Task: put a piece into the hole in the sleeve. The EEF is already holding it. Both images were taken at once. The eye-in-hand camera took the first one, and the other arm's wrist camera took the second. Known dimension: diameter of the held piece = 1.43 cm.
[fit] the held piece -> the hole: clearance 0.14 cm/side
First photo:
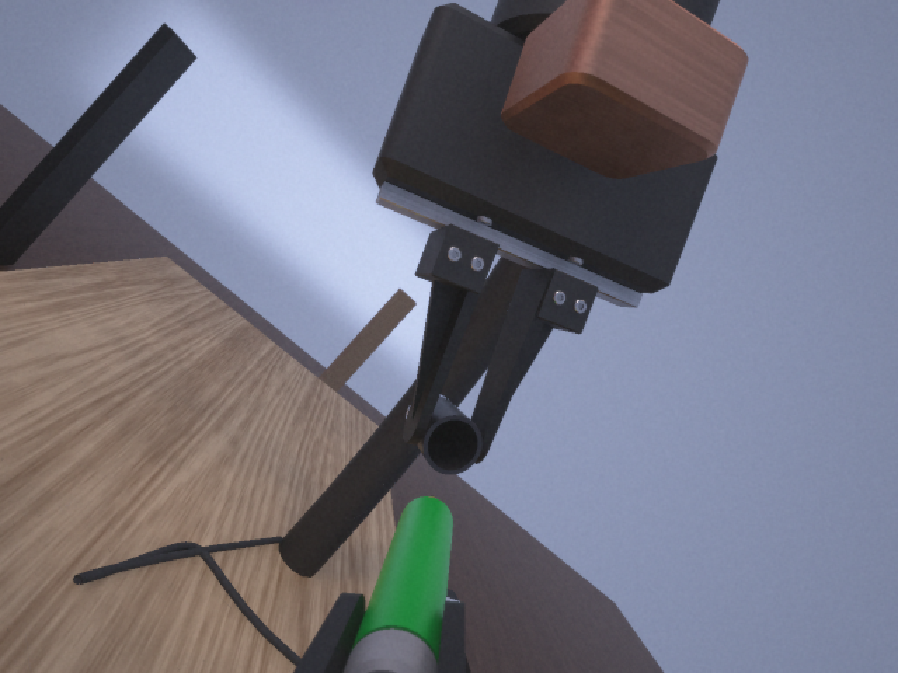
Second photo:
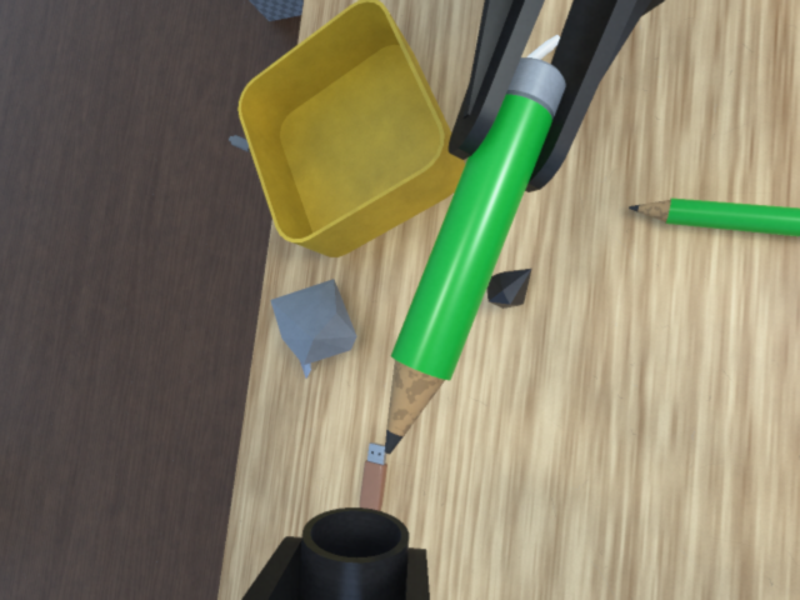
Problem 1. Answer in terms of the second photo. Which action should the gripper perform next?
Swing the piece's back end 17° left, pivoting on its leading end. Shift the piece 5.1 mm left and 15.0 mm toward the camera. Then guide it straight in.

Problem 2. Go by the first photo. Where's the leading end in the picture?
x=432, y=497

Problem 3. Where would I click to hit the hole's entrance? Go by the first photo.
x=453, y=445

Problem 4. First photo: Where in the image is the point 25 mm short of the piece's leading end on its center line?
x=425, y=529

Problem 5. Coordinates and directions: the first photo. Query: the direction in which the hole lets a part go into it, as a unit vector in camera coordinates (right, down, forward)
[-0.25, -0.10, 0.96]

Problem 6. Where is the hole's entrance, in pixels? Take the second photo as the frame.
x=356, y=532

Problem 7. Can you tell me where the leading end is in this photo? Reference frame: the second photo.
x=387, y=452

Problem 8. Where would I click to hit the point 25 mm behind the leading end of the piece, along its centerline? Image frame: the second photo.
x=428, y=347

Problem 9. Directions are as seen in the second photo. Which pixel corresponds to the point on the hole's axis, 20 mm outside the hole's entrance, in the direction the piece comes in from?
x=363, y=427

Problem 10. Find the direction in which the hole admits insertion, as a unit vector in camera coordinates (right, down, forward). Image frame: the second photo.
[-0.07, 1.00, 0.02]

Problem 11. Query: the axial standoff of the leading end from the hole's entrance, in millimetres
10.2

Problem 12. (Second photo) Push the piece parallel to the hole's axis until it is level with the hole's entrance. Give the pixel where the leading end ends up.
x=384, y=498

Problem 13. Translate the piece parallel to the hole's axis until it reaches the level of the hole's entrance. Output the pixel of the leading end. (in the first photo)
x=425, y=485
